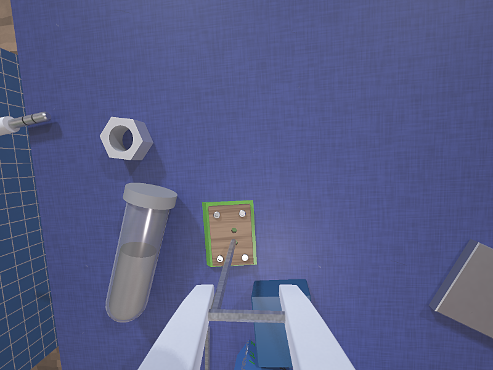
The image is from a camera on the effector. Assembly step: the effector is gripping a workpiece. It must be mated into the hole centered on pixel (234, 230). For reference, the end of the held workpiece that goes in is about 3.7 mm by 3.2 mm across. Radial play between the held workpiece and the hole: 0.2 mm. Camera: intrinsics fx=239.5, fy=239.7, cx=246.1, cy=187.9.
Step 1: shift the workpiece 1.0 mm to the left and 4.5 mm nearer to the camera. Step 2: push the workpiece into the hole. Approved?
No. Tilt the workpiece's tail end 3° nearer to the camera, pivoting on its tip. Roll it 3° anticlockwise, as seen from its tail end. Then make that move, and push it straight in.
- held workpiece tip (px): (233, 241)
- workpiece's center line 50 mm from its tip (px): (222, 284)
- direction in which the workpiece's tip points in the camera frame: [0.04, -0.15, 0.99]
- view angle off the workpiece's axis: 22°
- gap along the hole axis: 7.6 mm
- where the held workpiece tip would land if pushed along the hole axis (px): (234, 237)
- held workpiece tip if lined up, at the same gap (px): (233, 233)
